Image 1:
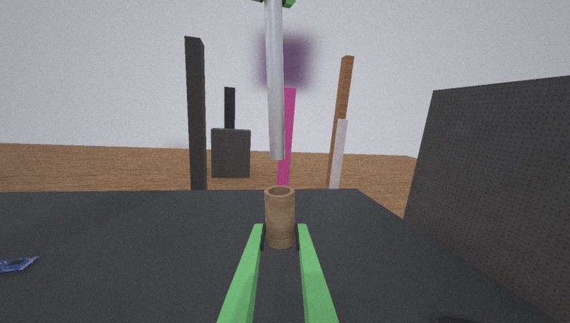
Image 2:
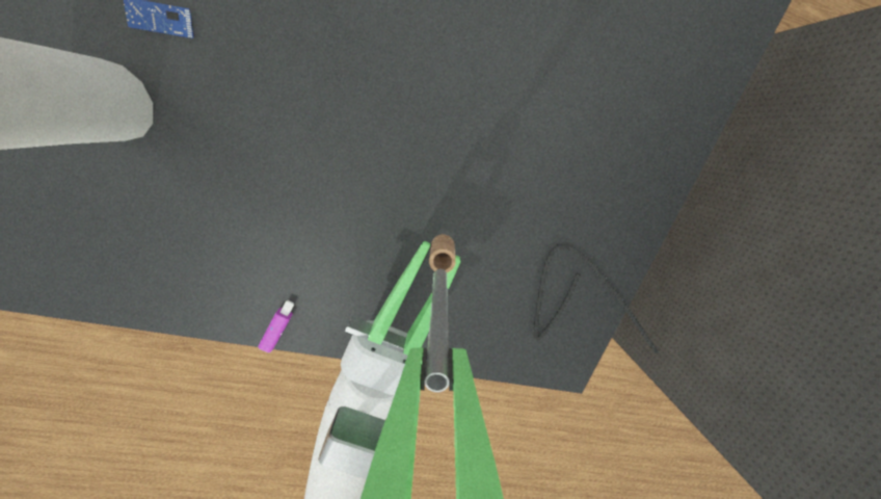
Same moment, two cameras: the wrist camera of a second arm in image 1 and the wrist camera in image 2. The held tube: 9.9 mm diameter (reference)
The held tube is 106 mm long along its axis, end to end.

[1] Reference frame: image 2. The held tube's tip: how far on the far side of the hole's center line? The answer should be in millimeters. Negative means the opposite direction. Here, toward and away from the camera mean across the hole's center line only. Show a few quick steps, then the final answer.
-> Image 2: leading end at (440, 275), hole at (442, 261)
Image 1: leading end at (277, 158), hole at (279, 190)
Let g be the gap along the axis, d the offset away from image 2's camera, and s the offset to the right in image 2
s ≈ -1.4 mm
In image 2 it looks 9.9 mm out along the axis: 0.38 g + 0.93 d + 0.01 s = 9.9
In image 1 it looks 21.0 mm out along the axis: 0.92 g - 0.35 d + 0.15 s = 21.0
Solving: g = 23.5 mm, d = 1.1 mm
Final answer: 1.1
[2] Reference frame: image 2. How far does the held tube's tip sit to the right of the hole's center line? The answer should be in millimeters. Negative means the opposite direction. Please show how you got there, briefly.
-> Leading end at (440, 275), hole at (442, 261)
Gap along the axis ≈ 23.4 mm
Pushed straight in, it lands at (440, 262)
Its miss has a component of 1.7 px left
Scale that way ≈ 1.25 px/mm
Offset = 1.7 / 1.25 = 1.4 mm
Final answer: -1.4
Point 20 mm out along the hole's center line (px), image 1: (278, 162)
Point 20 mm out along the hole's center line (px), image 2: (442, 271)
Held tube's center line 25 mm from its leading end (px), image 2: (439, 291)
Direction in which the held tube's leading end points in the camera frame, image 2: [0.02, -0.35, 0.93]
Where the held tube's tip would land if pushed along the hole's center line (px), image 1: (278, 191)
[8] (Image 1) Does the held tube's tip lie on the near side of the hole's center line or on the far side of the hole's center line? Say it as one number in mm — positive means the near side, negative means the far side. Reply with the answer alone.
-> 1.6
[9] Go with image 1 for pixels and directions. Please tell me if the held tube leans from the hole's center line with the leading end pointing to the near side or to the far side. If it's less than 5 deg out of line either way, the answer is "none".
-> none
